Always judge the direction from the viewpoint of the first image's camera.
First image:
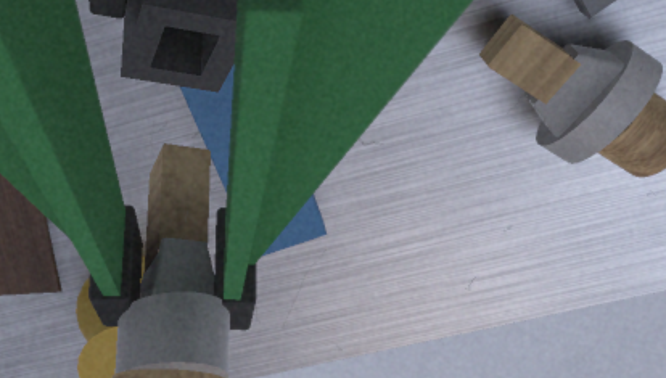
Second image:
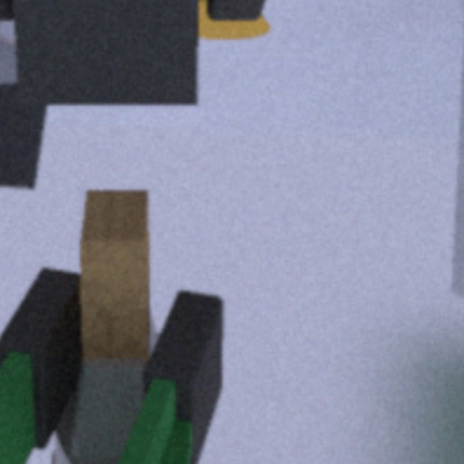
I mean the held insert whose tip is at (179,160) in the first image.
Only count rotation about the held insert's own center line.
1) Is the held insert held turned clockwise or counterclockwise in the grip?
Clockwise
